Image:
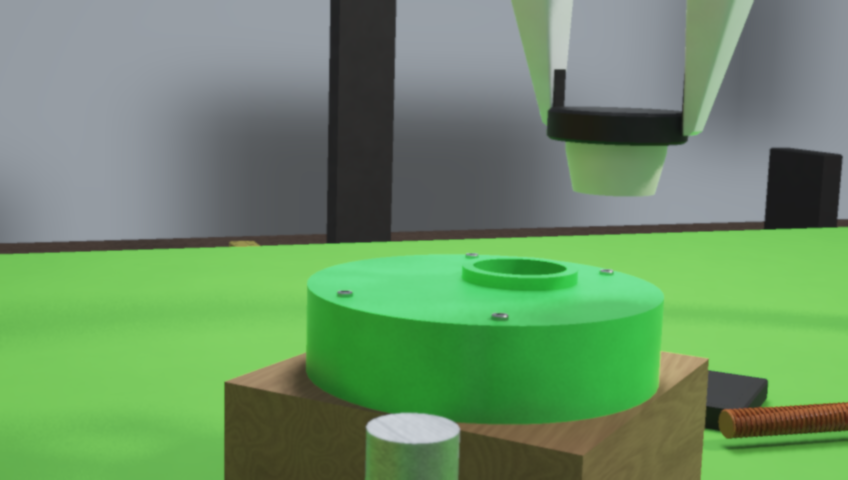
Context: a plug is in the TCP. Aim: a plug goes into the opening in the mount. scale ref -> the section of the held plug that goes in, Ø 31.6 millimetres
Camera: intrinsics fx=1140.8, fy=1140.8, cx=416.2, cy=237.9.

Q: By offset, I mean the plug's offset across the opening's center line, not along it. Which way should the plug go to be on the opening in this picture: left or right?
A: left

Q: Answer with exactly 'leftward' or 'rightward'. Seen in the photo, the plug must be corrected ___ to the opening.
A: leftward

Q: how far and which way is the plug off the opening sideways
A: 29.5 mm right

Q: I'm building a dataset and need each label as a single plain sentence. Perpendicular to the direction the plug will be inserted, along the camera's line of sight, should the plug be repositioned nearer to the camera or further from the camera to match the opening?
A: It should be repositioned further from the camera.

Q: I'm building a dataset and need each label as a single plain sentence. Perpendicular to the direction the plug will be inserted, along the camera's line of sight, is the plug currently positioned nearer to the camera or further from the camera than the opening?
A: It is positioned nearer to the camera.
